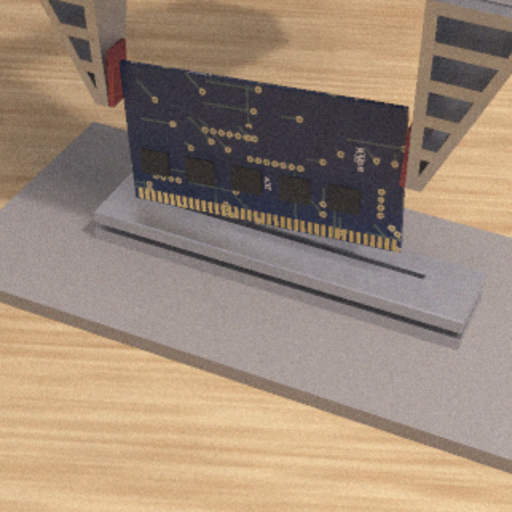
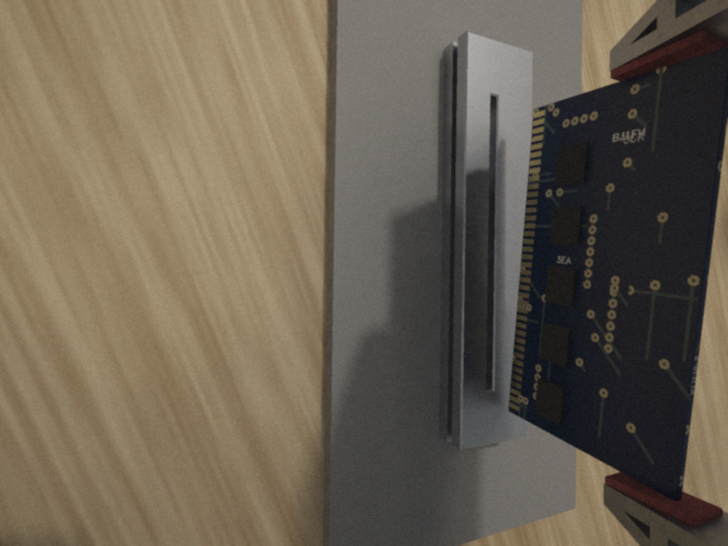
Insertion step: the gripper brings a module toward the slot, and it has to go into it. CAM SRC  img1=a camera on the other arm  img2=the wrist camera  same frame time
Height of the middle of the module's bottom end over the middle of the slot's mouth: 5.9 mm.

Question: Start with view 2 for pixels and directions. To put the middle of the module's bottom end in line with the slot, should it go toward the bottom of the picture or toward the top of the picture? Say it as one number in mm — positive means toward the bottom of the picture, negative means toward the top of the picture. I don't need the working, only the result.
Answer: -6.2
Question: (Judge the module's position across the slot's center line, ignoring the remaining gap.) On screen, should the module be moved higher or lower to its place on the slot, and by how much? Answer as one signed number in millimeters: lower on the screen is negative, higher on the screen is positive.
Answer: +6.2 mm
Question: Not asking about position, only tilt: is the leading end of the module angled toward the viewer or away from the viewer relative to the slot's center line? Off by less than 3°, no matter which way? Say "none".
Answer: none
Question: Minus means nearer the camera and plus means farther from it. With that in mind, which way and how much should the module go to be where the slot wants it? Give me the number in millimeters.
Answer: -4.6 mm
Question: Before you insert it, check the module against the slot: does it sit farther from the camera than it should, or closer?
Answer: Farther
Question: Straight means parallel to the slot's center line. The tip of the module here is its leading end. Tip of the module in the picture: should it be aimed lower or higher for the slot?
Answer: lower
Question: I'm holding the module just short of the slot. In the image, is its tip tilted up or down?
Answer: Up
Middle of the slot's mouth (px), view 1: (288, 236)
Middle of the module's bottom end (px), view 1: (263, 223)
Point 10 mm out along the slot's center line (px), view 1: (290, 207)
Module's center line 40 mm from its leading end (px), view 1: (258, 92)
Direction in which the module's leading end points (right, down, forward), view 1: [0.05, 0.76, 0.65]
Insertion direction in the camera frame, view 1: [-0.04, 0.73, 0.69]
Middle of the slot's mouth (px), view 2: (492, 242)
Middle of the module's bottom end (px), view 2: (522, 264)
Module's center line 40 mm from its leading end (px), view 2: (689, 282)
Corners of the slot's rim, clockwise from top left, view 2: (491, 98), (497, 100), (493, 385), (487, 386)
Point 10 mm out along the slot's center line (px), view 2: (520, 240)
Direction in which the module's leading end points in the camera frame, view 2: [-0.41, -0.10, 0.91]
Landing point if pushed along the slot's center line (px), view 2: (506, 264)
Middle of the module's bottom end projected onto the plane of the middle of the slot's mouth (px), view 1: (262, 240)
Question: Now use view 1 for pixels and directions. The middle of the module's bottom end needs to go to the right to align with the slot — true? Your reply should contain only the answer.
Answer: Yes
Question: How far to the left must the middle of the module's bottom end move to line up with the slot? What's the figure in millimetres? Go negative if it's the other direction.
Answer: -7.2
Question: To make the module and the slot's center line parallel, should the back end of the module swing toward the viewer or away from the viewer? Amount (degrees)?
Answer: Toward, 2°
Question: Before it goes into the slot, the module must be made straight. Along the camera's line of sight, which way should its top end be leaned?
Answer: Toward the camera
